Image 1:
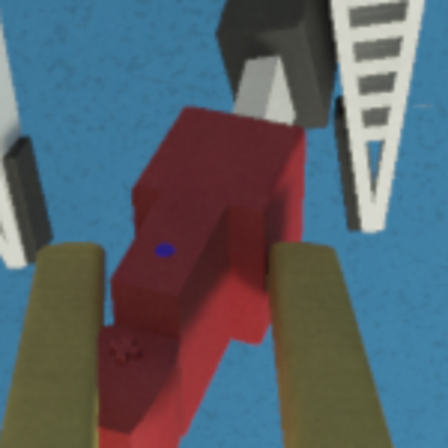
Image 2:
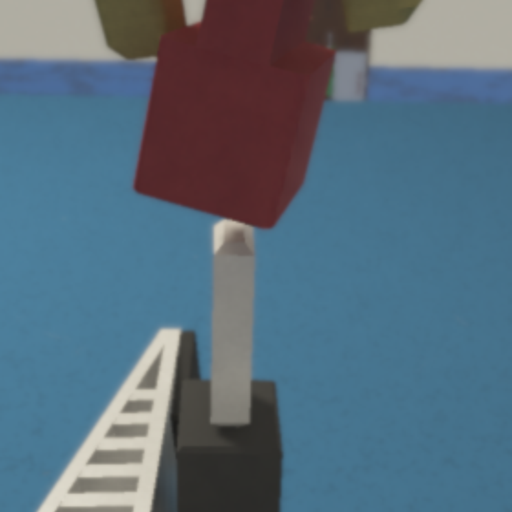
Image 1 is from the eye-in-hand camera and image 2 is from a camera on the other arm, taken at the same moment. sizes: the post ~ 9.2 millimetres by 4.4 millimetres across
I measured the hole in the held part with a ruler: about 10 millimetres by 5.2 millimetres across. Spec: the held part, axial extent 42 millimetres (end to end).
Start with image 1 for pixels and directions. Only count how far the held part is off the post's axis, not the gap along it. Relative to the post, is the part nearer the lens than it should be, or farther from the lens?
Nearer

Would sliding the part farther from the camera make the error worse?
No

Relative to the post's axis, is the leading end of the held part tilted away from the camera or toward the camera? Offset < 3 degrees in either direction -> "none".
toward

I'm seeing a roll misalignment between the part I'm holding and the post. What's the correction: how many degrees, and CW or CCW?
14° CCW

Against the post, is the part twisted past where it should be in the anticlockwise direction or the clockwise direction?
clockwise

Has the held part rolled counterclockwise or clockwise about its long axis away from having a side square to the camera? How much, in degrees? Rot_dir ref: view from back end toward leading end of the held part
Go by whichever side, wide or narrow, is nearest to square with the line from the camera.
22 degrees counterclockwise

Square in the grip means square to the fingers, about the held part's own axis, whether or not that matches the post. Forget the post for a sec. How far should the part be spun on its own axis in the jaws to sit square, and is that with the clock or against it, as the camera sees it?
3 degrees with the clock

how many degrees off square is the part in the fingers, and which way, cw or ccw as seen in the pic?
3° ccw

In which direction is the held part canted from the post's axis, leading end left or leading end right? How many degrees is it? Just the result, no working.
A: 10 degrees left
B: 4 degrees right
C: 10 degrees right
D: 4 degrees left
C

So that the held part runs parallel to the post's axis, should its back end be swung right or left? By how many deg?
10 degrees right
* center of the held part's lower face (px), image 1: (243, 182)
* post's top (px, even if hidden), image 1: (249, 181)
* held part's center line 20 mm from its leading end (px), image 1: (182, 297)
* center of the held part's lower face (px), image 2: (223, 187)
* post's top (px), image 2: (234, 230)
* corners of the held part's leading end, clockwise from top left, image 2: (128, 192), (183, 149), (305, 183), (271, 233)
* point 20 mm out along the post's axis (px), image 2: (238, 48)
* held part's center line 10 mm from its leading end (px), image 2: (244, 94)
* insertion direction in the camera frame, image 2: [-0.03, 0.93, 0.37]
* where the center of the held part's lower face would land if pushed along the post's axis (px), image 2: (222, 244)
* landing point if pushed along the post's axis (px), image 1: (251, 151)

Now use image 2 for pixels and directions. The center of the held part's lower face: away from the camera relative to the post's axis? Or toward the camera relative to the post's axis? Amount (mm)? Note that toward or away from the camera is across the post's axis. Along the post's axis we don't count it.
4.2 mm toward

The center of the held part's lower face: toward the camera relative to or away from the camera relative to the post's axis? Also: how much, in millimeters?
4.2 mm toward
